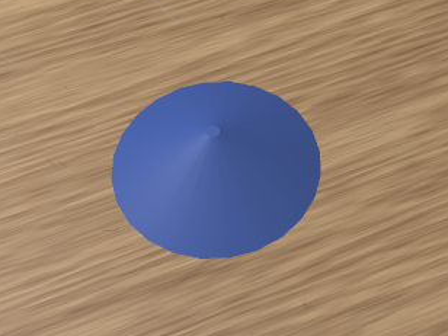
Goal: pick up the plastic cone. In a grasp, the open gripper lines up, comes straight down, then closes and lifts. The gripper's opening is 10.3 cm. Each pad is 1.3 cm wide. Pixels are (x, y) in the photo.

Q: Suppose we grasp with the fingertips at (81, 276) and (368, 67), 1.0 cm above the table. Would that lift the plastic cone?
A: No
